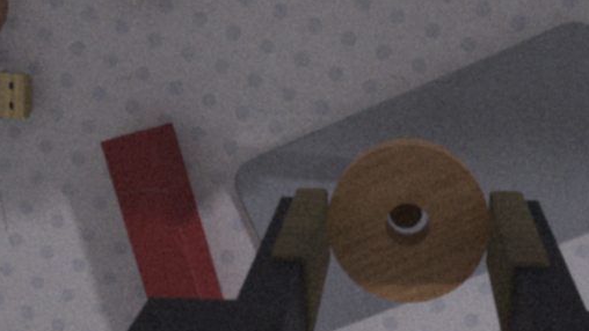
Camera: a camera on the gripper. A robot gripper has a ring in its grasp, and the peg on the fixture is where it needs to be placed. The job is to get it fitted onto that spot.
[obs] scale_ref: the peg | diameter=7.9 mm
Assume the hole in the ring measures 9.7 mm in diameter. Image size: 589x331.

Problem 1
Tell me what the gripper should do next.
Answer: It's lined up and straight, so push it straight on.
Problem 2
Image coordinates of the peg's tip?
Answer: (405, 212)
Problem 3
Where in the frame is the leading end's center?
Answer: (407, 213)
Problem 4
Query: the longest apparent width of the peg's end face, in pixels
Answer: 33 px
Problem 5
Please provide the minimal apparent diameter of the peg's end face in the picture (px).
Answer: 32 px
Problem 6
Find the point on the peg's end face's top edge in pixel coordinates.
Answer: (405, 196)
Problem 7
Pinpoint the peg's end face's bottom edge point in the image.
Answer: (405, 228)
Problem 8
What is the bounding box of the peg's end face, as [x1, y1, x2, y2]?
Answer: [389, 196, 422, 228]
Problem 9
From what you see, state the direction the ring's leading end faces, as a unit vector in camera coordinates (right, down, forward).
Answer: [0.09, -0.12, 0.99]
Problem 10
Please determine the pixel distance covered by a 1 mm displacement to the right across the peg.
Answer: 4.2
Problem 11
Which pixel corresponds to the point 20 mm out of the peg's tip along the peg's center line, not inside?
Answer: (405, 237)
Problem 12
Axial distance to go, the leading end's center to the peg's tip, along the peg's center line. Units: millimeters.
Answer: Can't tell exactly when looking along the axis: probably 0 to 15 mm. A side view would settle it.
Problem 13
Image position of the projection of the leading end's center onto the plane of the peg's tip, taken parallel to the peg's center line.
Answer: (407, 211)
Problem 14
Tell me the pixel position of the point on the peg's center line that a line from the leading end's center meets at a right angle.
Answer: (405, 214)
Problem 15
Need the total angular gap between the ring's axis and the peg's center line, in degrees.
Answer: 0 degrees
